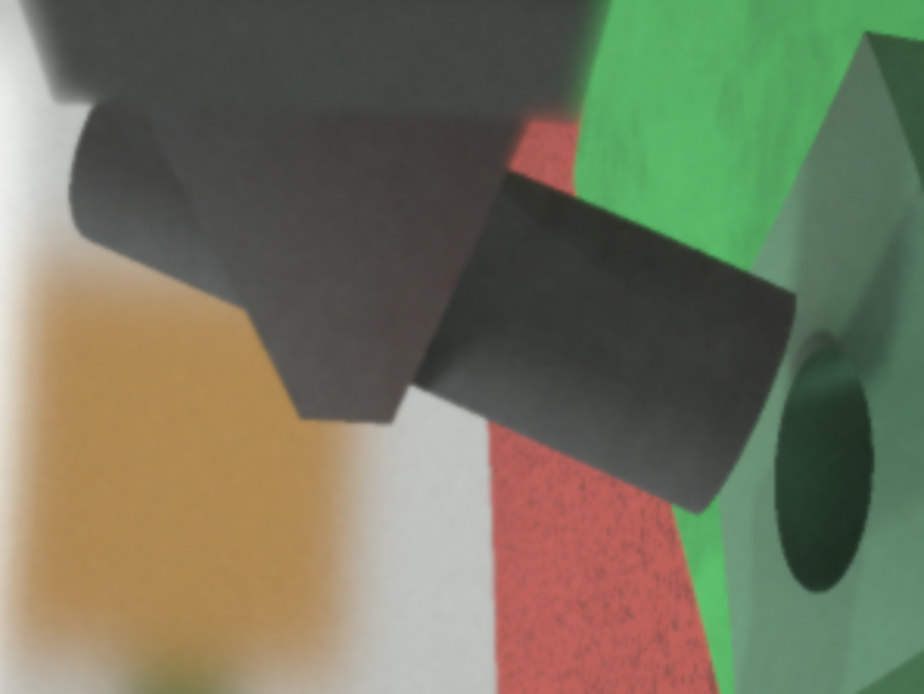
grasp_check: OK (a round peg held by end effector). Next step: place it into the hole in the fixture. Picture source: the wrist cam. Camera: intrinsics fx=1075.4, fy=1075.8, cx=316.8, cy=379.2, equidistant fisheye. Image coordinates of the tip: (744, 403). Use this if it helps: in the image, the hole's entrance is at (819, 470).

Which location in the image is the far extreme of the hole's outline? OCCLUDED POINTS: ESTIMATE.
(774, 465)
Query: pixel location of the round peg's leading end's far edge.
(723, 413)
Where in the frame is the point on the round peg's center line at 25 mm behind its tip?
(537, 310)
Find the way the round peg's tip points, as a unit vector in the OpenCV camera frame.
[0.89, 0.41, -0.22]
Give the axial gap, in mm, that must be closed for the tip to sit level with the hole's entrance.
9 mm
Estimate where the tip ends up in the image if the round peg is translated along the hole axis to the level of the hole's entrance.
(817, 407)
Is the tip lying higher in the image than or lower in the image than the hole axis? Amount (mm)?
7 mm higher
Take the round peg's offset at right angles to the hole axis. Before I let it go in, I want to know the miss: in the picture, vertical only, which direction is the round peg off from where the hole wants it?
Up
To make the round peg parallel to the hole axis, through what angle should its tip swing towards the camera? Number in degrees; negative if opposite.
-11
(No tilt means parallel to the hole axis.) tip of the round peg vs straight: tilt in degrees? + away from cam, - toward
-11°
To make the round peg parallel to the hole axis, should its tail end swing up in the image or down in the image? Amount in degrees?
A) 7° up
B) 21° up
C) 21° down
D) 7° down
C
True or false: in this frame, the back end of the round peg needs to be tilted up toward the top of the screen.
False
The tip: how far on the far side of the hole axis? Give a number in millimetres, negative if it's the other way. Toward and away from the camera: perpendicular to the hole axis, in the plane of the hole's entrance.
1
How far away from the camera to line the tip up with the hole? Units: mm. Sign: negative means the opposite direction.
-1
